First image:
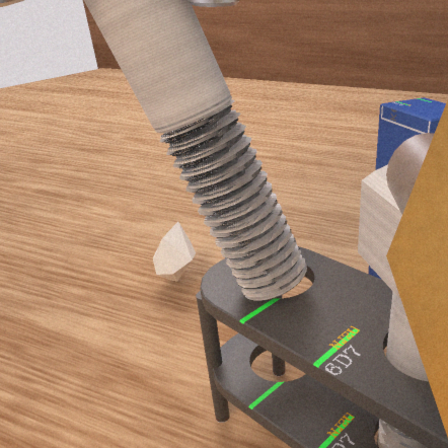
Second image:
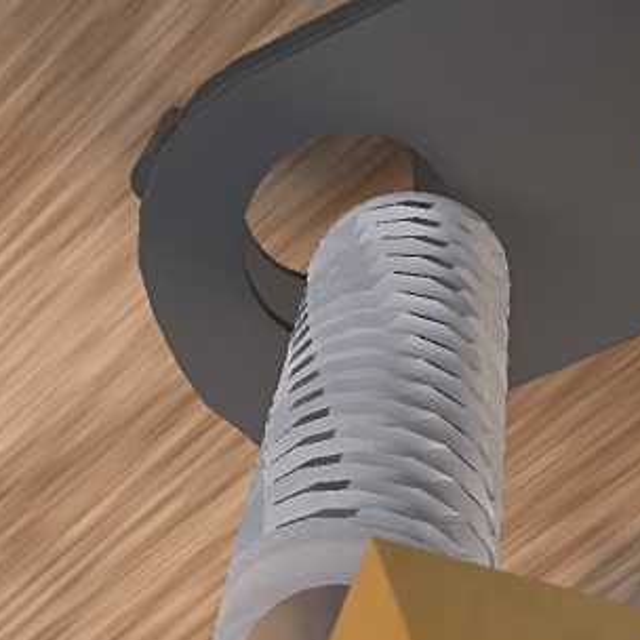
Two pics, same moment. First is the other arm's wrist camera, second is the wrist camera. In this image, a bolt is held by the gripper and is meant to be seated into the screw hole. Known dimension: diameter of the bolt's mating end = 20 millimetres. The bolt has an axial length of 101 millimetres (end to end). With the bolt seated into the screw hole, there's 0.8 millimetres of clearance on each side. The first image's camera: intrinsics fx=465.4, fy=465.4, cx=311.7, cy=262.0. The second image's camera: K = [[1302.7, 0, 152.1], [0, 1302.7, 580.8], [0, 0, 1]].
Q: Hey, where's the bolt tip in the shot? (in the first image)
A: (275, 280)
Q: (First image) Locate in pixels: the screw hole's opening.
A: (278, 277)
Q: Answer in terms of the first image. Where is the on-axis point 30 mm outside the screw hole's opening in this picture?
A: (273, 181)
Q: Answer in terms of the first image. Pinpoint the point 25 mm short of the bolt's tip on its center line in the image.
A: (237, 202)
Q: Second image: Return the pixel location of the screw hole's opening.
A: (348, 243)
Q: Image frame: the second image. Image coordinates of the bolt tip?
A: (408, 280)
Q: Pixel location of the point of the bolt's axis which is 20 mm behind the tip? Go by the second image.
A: (390, 395)
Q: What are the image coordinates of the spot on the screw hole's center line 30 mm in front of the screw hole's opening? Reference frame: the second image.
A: (376, 313)
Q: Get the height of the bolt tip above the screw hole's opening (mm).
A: 3
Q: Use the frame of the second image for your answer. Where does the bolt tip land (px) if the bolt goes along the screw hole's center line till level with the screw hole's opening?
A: (404, 273)
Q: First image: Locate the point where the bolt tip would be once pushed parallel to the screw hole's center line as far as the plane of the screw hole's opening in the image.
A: (276, 289)
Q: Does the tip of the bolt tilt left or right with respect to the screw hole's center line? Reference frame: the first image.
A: right
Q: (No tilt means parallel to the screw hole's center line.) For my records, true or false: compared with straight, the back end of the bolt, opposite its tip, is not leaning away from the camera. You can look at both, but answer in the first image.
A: False
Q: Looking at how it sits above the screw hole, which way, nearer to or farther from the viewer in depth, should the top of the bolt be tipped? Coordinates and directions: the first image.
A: Toward the viewer
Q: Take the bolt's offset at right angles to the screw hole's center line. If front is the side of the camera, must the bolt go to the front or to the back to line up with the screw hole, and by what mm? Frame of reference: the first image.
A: To the back, 6 mm.
